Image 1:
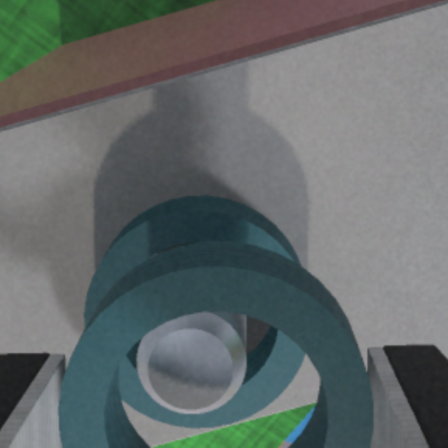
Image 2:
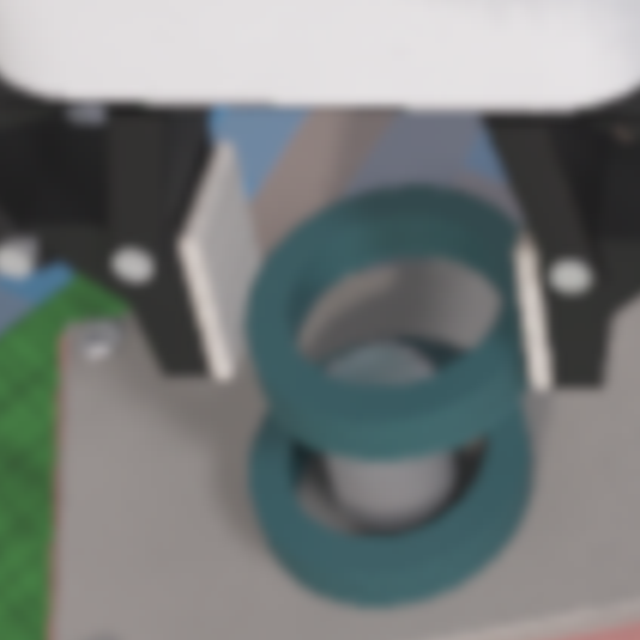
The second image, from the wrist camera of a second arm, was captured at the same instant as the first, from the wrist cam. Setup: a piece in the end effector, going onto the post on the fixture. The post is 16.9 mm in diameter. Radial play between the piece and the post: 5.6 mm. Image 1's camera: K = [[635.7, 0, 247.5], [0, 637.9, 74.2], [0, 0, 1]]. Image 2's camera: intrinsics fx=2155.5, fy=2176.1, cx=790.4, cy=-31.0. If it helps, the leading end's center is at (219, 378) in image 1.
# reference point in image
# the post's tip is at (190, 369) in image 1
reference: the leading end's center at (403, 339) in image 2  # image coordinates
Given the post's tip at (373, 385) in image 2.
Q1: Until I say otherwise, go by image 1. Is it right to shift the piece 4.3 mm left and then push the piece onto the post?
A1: Yes. It's already straight, so go ahead.
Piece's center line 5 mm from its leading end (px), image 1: (217, 400)
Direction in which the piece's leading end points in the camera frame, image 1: [0.00, -0.10, 0.99]
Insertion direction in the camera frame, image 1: [0.00, -0.10, 0.99]
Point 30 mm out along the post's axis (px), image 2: (338, 242)
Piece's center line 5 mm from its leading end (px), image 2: (398, 315)
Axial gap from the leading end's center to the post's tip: 6.9 mm
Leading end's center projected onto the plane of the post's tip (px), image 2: (410, 370)
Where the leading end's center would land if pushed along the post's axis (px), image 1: (221, 351)
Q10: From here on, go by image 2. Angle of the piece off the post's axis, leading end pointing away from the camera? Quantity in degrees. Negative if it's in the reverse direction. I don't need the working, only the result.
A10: 0.0
